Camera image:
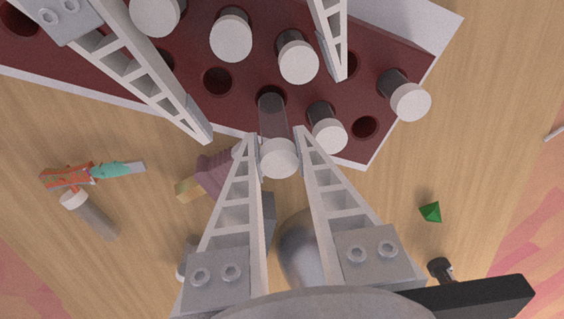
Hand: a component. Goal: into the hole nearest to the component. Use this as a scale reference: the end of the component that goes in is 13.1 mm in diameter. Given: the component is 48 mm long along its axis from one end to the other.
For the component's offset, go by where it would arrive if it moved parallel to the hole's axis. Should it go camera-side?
Yes.

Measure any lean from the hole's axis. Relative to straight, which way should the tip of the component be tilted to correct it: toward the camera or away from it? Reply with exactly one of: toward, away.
away

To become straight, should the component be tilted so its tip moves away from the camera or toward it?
It should be tilted so its tip moves away from the camera.

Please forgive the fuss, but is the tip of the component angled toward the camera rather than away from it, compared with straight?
Yes
